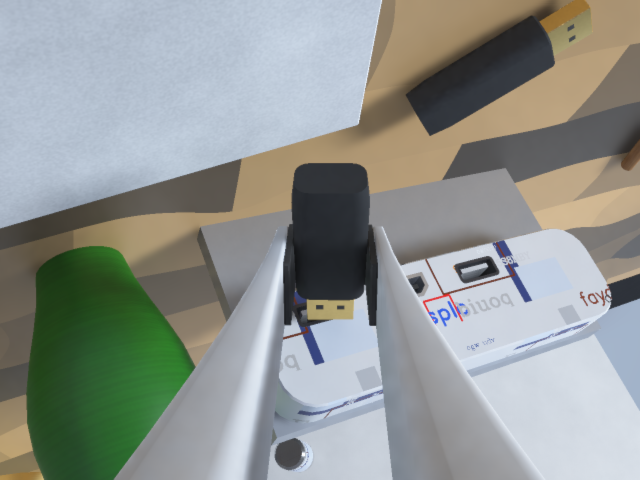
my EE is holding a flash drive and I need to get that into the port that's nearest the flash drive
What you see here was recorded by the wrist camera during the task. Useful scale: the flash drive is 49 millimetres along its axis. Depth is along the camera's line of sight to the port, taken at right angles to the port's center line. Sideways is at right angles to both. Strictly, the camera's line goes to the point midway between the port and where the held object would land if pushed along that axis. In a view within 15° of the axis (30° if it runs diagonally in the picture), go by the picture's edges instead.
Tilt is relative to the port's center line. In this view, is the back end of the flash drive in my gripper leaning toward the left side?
Yes
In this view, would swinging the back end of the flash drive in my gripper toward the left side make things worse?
Yes
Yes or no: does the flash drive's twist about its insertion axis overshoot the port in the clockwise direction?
Yes
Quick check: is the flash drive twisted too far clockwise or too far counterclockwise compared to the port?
clockwise
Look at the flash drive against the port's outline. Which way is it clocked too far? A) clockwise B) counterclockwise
A
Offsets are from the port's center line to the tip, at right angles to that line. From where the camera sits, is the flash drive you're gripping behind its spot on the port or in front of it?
In front
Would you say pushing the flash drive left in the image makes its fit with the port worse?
No
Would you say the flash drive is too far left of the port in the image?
No
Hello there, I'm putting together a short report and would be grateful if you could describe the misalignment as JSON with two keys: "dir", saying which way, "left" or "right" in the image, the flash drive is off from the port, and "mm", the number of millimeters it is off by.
{"dir": "right", "mm": 2.6}
